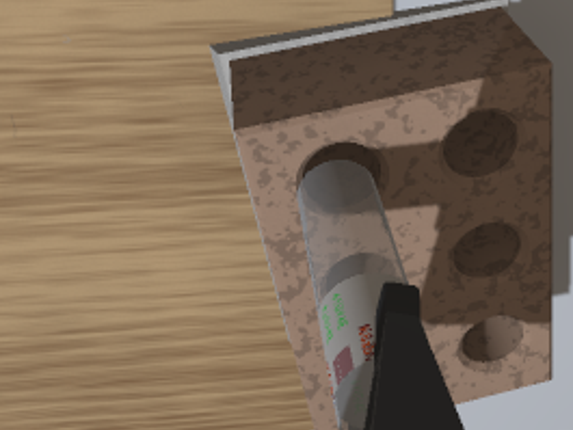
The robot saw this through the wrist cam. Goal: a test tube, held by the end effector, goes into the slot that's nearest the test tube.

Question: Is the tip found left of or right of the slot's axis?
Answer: left
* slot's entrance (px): (343, 179)
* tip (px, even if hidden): (336, 190)
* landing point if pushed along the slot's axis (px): (334, 185)
